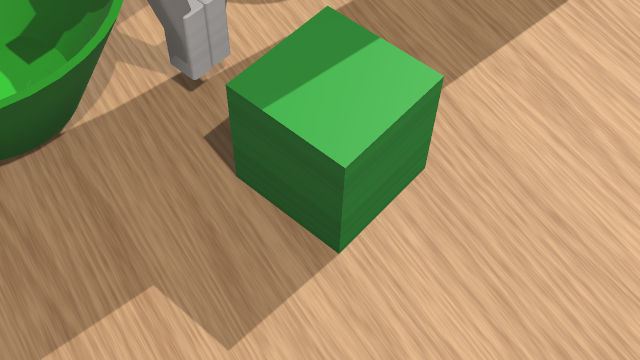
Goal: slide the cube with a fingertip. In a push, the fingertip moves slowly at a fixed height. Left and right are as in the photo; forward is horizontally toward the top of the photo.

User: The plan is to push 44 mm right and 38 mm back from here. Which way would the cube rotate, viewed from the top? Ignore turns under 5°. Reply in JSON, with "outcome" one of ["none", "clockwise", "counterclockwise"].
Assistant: {"outcome": "none"}
